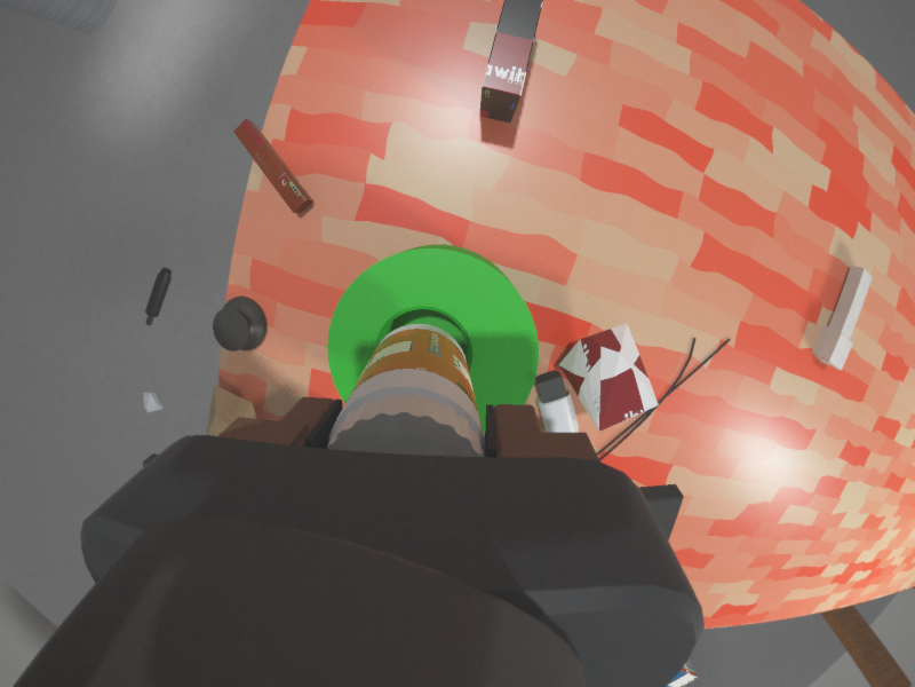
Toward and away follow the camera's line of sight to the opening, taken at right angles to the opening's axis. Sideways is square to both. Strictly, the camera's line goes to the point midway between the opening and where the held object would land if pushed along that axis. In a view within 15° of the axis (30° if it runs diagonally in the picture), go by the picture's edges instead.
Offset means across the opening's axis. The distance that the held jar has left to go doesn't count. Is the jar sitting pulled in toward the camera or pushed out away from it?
Pushed out away from the camera, 2 mm.
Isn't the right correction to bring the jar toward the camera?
Yes
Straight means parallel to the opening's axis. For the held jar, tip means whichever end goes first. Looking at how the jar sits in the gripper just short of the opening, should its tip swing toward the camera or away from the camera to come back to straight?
Its tip should swing 3° toward the camera.
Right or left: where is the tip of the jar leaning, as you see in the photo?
left
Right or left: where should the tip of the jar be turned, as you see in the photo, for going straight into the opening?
right
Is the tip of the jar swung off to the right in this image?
No.
